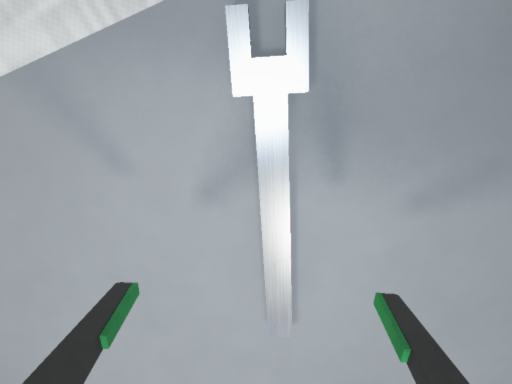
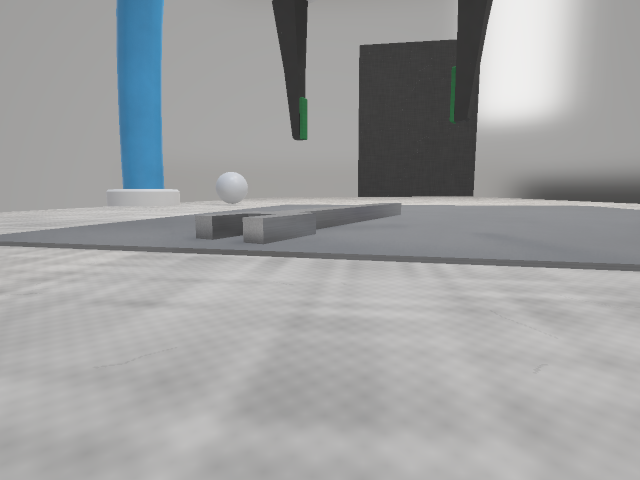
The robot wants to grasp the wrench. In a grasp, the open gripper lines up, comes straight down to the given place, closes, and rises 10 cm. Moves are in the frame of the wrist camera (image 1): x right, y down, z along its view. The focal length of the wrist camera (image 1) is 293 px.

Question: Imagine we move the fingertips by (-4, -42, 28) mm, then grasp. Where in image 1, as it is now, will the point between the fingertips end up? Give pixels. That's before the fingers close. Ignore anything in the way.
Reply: (246, 176)

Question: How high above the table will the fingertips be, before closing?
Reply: 3 mm

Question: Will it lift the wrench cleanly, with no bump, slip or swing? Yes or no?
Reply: Yes
